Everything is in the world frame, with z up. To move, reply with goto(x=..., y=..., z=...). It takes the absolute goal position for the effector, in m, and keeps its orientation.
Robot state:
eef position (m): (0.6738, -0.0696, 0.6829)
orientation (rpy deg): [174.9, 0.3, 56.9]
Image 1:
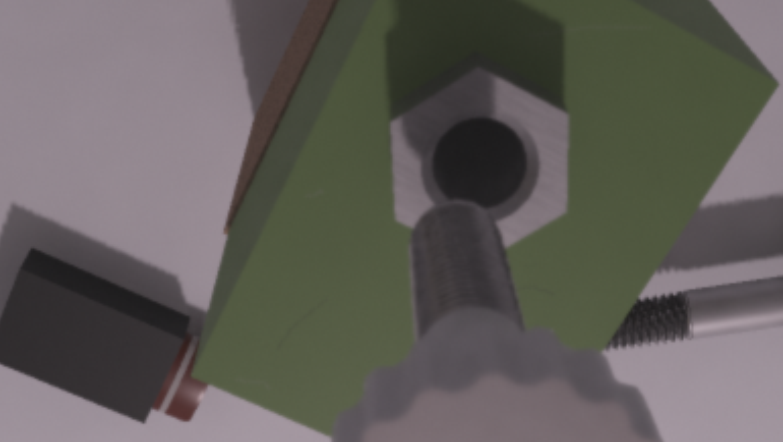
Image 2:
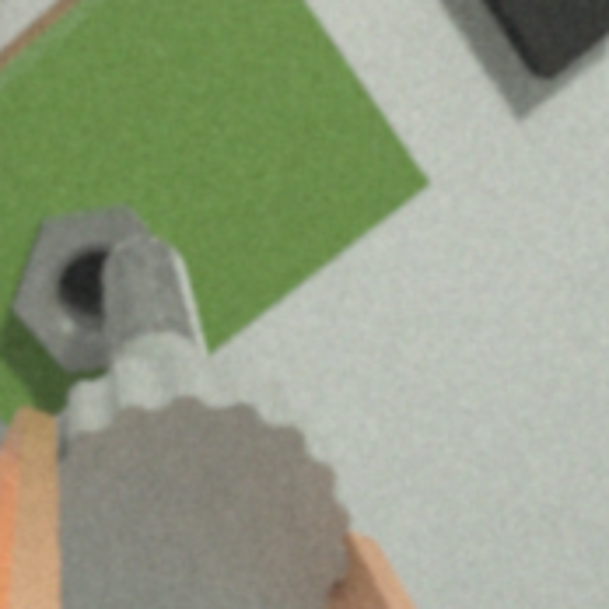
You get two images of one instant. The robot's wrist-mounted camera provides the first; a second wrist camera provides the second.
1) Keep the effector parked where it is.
goto(x=0.6738, y=-0.0696, z=0.6829)
